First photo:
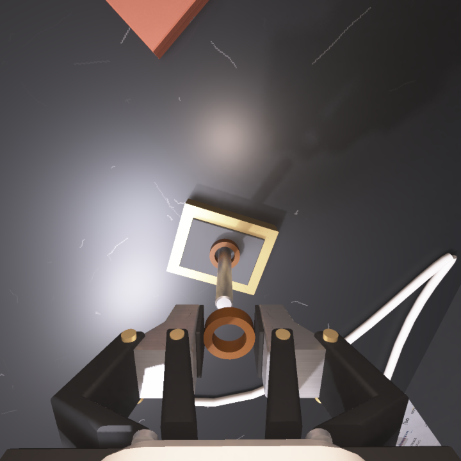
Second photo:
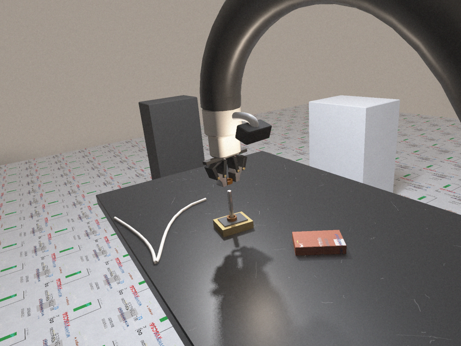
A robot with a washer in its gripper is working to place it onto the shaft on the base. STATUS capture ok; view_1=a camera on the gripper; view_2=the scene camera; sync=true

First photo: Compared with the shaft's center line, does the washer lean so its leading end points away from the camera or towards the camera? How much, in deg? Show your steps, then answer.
If it were straight, the washer would be seen about 38° from end-on
It's seen about 38° from end-on
Its rear end leans 38 - 38 = 0°
Final answer: 0°
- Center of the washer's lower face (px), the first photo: [229, 327]
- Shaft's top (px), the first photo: [224, 304]
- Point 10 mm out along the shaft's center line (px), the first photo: [223, 317]
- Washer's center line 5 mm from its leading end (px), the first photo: [229, 335]
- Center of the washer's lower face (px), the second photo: [227, 183]
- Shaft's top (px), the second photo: [229, 190]
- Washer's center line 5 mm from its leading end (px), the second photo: [227, 180]
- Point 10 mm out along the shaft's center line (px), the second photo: [228, 185]
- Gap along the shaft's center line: 16.4 mm
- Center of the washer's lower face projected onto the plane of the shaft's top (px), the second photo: [228, 191]
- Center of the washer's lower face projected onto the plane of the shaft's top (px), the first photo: [228, 304]
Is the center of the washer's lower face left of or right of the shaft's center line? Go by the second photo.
Left
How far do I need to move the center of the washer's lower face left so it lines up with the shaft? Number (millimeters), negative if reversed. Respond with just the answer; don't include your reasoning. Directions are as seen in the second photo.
-1.8
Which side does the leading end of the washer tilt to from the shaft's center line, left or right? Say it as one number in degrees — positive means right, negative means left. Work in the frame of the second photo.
0
